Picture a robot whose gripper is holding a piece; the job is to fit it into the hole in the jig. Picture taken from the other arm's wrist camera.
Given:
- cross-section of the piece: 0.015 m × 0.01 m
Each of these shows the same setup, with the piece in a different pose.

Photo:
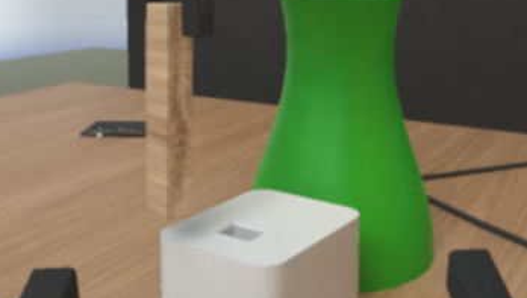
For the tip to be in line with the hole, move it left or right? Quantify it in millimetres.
Right, 26.0 mm
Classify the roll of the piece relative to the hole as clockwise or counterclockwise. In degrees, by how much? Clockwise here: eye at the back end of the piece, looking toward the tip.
Clockwise, 16°
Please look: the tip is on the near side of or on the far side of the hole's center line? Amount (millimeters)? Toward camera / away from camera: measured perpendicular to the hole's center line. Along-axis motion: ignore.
Near side, 6.2 mm
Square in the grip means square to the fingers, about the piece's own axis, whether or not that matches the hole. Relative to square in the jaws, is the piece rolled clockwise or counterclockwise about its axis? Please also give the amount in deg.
Clockwise, 16°
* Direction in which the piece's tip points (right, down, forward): [-0.02, 1.00, 0.07]

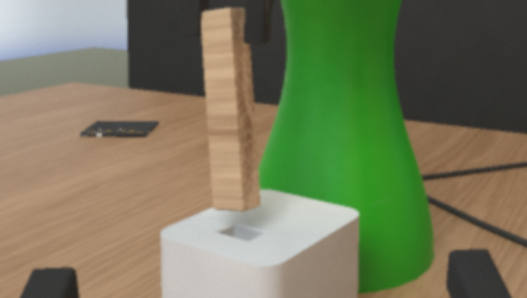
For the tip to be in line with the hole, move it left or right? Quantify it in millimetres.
Right, 1.4 mm
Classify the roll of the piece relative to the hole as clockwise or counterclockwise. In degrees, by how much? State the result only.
Clockwise, 1°
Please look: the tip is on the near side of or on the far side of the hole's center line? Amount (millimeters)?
Far side, 1.7 mm
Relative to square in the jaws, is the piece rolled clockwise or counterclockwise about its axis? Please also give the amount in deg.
Clockwise, 19°
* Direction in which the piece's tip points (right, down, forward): [0.07, 1.00, -0.05]

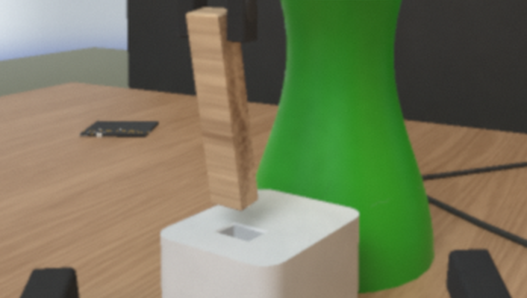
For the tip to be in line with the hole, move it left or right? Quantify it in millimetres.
Right, 2.2 mm
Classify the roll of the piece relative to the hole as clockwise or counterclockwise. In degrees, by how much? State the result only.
Clockwise, 1°
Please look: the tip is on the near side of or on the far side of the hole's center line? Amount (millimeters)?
Far side, 5.7 mm
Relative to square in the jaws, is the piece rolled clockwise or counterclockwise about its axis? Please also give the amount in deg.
Clockwise, 1°
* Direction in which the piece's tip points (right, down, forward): [0.08, 0.96, 0.25]

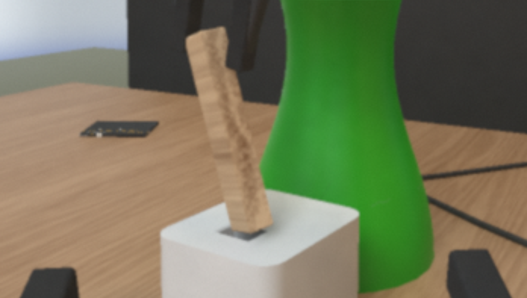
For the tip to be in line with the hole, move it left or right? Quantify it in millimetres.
Left, 4.4 mm
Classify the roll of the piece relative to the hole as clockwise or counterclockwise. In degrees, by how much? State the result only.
Clockwise, 23°
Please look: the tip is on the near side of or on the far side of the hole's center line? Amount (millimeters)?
Near side, 3.7 mm
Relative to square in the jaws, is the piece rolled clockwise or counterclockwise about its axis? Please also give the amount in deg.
Clockwise, 22°
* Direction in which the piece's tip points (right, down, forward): [0.25, 0.97, -0.04]

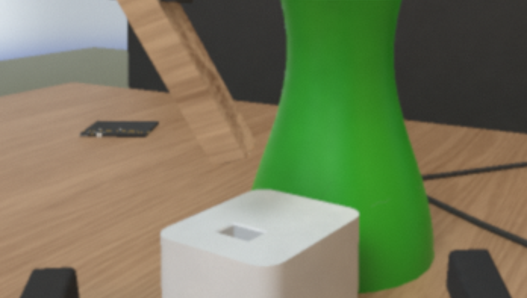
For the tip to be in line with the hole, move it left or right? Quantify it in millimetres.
Right, 2.0 mm
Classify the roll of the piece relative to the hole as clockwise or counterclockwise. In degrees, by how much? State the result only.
Counterclockwise, 10°
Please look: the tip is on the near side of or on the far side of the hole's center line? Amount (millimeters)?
Near side, 1.2 mm
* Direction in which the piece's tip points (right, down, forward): [0.42, 0.86, 0.29]

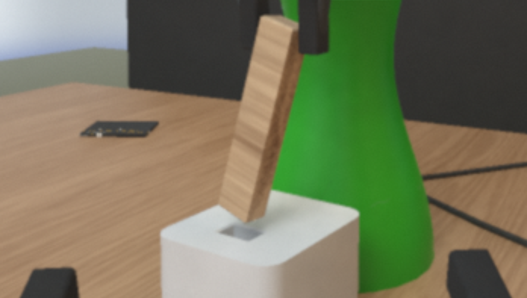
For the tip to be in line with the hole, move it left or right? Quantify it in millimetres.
0.0 mm
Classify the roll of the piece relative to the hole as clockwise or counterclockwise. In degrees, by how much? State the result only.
Clockwise, 5°
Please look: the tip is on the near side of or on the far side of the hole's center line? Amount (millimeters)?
Far side, 0.1 mm
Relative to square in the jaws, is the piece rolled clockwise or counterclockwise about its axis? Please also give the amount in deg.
Clockwise, 5°
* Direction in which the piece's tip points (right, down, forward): [-0.24, 0.94, 0.24]

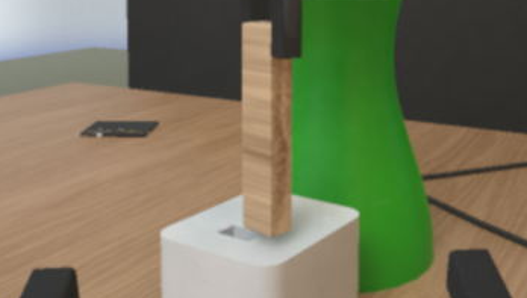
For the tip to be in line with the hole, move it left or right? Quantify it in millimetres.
Left, 9.6 mm
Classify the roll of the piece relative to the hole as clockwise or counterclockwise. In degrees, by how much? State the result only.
Clockwise, 10°
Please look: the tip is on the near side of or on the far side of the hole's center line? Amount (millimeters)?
Near side, 9.8 mm
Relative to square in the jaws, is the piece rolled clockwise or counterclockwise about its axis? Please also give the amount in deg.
Counterclockwise, 17°
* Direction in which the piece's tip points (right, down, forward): [-0.01, 0.99, 0.11]

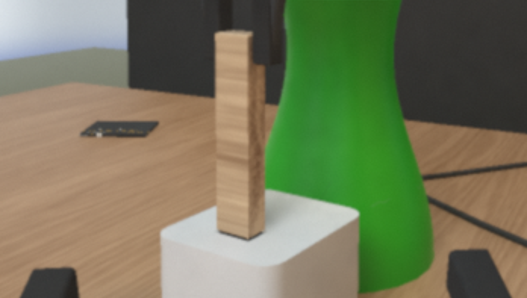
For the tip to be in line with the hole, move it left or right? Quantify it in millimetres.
0.0 mm
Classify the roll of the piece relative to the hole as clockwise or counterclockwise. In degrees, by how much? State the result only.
0°
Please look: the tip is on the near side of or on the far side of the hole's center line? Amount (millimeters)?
0.0 mm
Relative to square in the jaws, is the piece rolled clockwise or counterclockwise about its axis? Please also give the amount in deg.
0°
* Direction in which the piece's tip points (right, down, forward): [-0.01, 0.99, 0.11]
